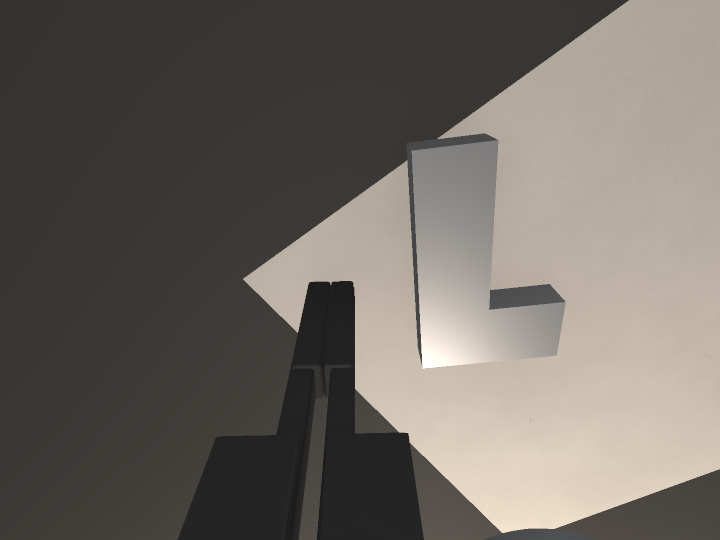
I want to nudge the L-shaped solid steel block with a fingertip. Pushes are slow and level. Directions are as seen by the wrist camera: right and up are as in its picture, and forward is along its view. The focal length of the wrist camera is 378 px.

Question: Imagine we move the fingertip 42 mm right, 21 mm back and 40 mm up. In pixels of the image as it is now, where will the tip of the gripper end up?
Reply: (462, 172)

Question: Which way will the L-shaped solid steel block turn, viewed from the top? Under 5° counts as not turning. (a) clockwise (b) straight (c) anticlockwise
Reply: a

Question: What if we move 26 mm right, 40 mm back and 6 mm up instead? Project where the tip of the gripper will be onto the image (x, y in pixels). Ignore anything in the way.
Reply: (418, 281)
